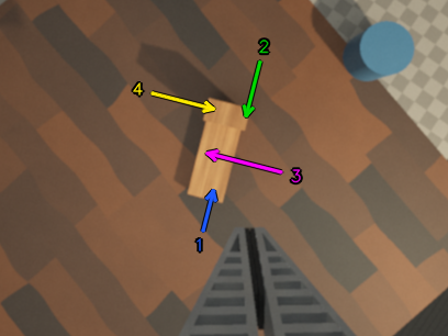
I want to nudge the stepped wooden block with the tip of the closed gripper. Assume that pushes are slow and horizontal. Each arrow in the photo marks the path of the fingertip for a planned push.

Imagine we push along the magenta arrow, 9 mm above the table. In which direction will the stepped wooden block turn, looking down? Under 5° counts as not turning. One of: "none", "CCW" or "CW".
CW
